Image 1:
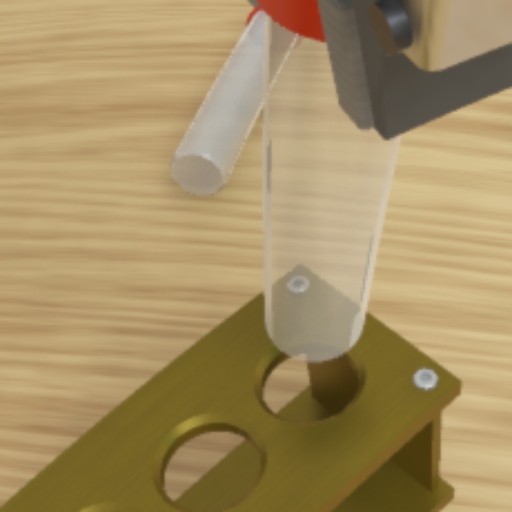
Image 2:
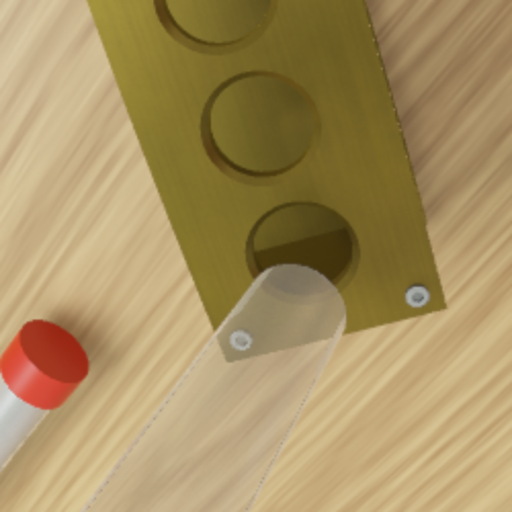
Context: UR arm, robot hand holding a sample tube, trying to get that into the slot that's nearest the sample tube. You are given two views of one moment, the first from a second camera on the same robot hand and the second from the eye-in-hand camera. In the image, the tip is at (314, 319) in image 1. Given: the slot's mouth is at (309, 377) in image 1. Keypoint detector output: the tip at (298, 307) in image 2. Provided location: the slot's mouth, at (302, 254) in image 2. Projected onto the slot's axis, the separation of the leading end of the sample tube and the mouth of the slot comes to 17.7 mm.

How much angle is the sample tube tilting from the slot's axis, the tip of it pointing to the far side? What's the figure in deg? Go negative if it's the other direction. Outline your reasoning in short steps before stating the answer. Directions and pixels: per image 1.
If it were straight, the sample tube would be seen about 41° from end-on
It's seen about 27° from end-on
Its rear end leans 41 - 27 = 14° to the near side, so its tip points to the far side
So: 14

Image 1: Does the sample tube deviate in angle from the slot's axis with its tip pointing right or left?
Left
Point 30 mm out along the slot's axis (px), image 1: (295, 282)
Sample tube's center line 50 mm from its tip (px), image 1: (328, 170)
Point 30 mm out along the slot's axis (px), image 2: (296, 327)
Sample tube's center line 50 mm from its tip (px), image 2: (196, 468)
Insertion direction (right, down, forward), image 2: [0.01, -0.41, 0.91]
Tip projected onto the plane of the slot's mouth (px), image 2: (301, 266)
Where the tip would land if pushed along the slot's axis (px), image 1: (321, 372)

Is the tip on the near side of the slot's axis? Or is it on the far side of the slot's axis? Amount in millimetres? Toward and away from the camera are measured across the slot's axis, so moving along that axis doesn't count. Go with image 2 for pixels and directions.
Far side, 2.9 mm

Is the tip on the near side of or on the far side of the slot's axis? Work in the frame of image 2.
Far side
